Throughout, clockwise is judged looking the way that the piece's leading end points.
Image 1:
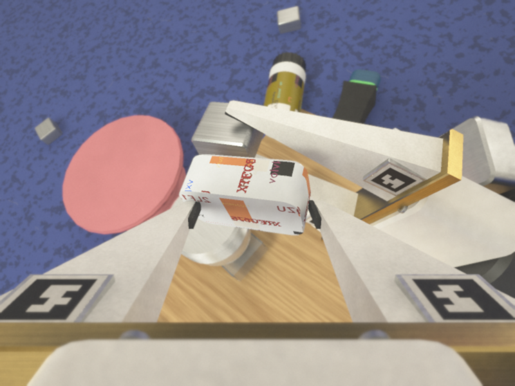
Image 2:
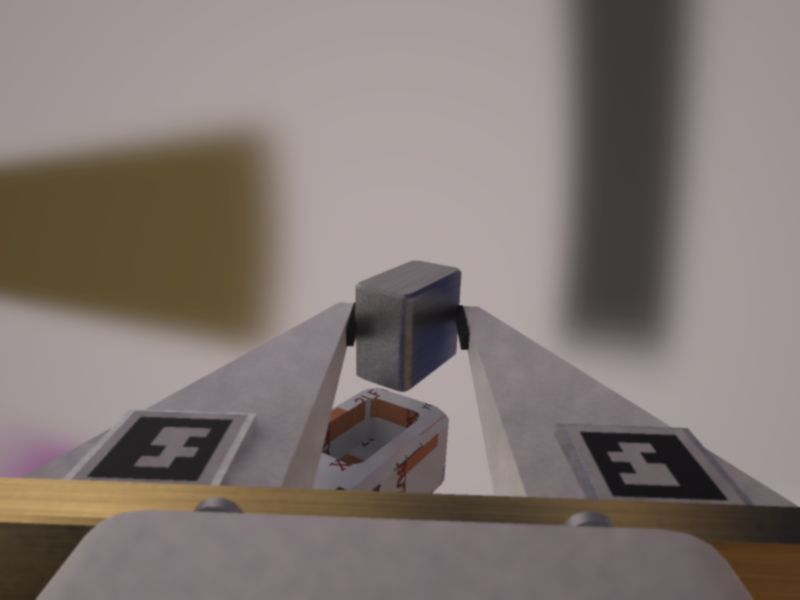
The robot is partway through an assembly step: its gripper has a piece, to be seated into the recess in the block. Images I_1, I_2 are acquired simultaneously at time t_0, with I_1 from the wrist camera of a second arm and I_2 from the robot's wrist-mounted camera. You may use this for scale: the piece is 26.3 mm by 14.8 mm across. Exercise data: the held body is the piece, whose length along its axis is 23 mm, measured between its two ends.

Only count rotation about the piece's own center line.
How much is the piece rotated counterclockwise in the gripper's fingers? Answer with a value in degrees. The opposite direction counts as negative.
-31
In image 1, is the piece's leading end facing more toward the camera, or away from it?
toward
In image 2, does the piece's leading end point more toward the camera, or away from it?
away
